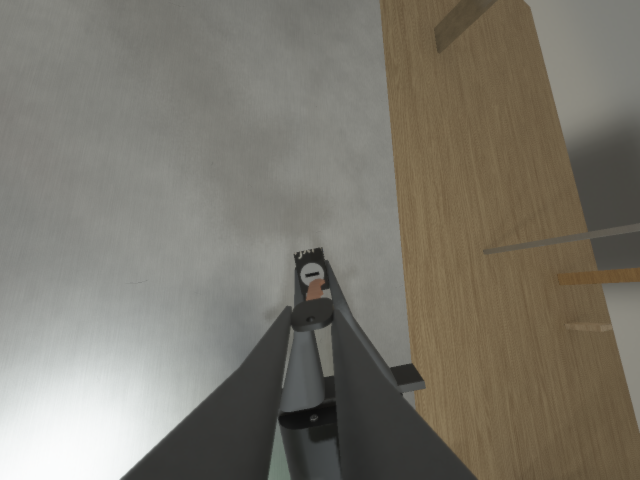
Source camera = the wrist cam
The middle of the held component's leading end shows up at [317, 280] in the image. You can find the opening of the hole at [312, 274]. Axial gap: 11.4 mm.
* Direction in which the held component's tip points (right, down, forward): [0.07, -0.34, 0.94]
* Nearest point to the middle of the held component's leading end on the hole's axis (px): [311, 276]
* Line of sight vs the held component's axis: 29°
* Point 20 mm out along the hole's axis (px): [310, 278]
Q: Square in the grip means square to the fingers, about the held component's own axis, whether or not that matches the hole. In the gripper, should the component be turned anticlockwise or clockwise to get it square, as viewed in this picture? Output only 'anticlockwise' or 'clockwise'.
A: clockwise
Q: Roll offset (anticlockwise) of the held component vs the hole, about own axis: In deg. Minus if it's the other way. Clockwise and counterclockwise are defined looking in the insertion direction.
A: +2
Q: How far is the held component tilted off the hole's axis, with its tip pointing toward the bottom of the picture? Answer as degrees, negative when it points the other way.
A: -21
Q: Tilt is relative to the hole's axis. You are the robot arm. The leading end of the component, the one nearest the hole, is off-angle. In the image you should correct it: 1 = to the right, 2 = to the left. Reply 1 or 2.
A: 2
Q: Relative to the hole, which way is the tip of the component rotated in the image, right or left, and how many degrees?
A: Right, 2 degrees
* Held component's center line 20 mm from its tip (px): [314, 299]
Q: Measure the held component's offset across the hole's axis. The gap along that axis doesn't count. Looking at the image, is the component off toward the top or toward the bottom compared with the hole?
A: It's off toward the bottom of the image.
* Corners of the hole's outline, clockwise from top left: [305, 274], [318, 271], [319, 274], [305, 277]
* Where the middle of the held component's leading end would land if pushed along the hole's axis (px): [318, 277]
